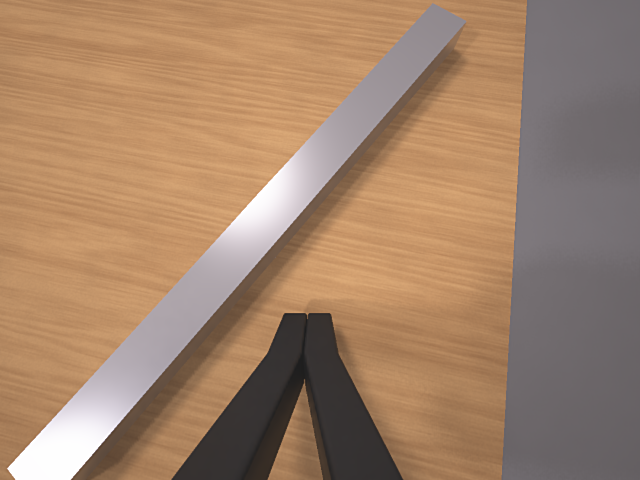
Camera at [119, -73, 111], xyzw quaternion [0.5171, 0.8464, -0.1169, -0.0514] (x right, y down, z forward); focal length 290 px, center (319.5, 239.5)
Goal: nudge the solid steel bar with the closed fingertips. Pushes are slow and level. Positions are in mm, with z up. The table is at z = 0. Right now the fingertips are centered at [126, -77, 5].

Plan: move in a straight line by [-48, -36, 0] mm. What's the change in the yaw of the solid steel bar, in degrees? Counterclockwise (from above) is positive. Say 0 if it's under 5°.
0

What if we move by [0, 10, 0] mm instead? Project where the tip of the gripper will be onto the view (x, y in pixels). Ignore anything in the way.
[334, 341]

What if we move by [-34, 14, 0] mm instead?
[384, 262]
